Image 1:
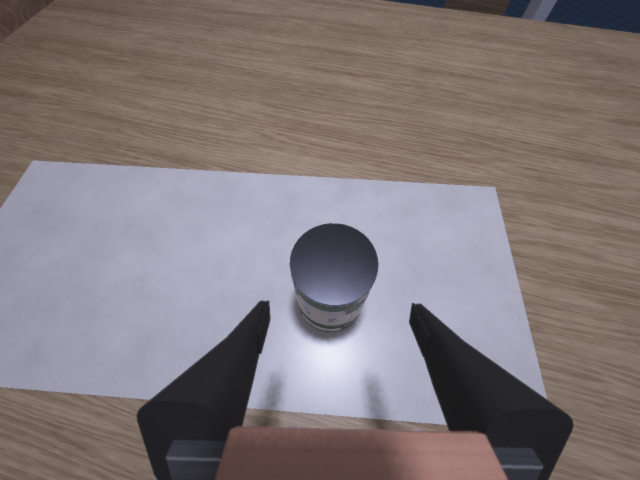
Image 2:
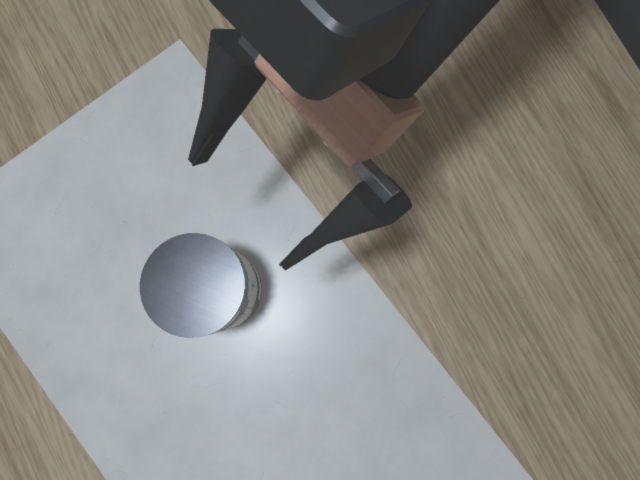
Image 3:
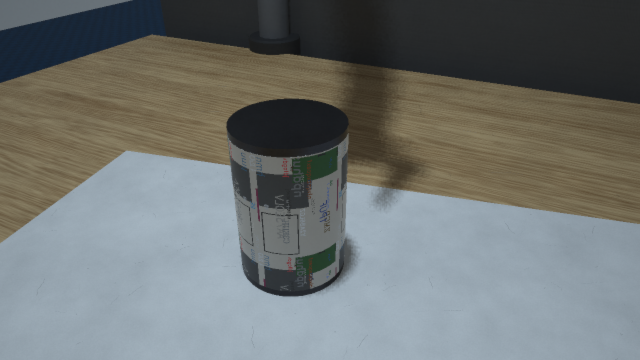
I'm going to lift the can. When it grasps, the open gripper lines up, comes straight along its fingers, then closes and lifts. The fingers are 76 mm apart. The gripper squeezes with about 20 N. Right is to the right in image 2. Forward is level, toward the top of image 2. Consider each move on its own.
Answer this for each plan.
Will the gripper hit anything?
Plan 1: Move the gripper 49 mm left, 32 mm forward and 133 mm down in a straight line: No.
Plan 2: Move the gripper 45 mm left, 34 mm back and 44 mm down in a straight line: No.
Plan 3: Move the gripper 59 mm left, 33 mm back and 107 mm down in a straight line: Yes.
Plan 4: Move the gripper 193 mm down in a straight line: Yes.
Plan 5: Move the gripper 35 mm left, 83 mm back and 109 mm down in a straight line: Yes.
